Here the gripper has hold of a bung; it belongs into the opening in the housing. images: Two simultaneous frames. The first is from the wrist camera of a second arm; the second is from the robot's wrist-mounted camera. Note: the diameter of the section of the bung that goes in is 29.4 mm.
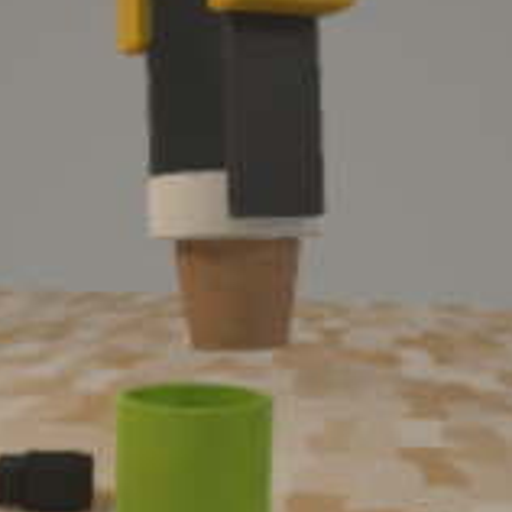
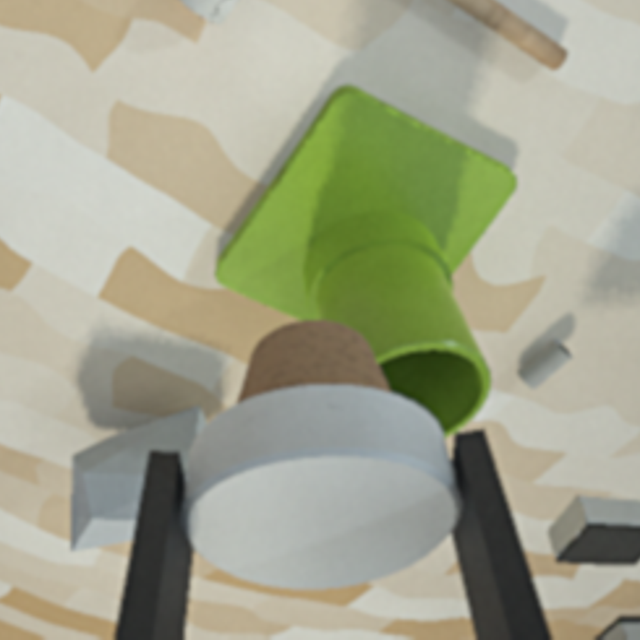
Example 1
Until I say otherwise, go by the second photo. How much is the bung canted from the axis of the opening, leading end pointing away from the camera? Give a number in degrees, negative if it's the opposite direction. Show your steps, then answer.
Leading end at [311, 363]
30 mm back along its center line: [319, 479]
If it were straight, that would be at [328, 474]
The difference has a component of 3.1 px away from the camera
At about 3.7 px/mm, that's 3.1 / 3.7 = 0.8 mm
Its rear end leans asin(0.8 / 30) = 2° that way, so its leading end points towards the camera
=> -2
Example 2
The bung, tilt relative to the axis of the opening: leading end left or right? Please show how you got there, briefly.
Leading end at [311, 363]
30 mm back along its center line: [319, 479]
If it were straight, that would be at [328, 474]
The difference has a component of 11.0 px left
At about 6.39 px/mm, that's 11.0 / 6.39 = 1.7 mm
Its rear end leans asin(1.7 / 30) = 3° that way, so its leading end points right
=> right
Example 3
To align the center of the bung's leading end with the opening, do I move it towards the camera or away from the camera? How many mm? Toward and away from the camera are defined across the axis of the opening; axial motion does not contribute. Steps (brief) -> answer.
The second photo: leading end at [311, 363], opening at [415, 400]
The first photo: leading end at [240, 346], opening at [194, 395]
Let g be the gap along the axis, d the offset away from the second photo's camera, and s the offset to the right in the second photo
s ≈ -18.2 mm
In the second photo it looks -13.0 mm out along the axis: 0.71 g + 0.7 d + 0.05 s = -13.0
In the first photo it looks 12.0 mm out along the axis: 0.98 g - 0.1 d - 0.15 s = 12.0
Solving: g = 7.0 mm, d = -24.3 mm
=> away, 24.3 mm
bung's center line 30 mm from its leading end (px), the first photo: [236, 222]
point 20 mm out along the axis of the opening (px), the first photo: [196, 303]
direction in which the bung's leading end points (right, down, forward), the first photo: [0.03, 0.99, 0.11]
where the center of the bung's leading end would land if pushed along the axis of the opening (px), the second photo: [308, 341]
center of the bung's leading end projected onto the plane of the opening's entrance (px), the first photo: [239, 375]
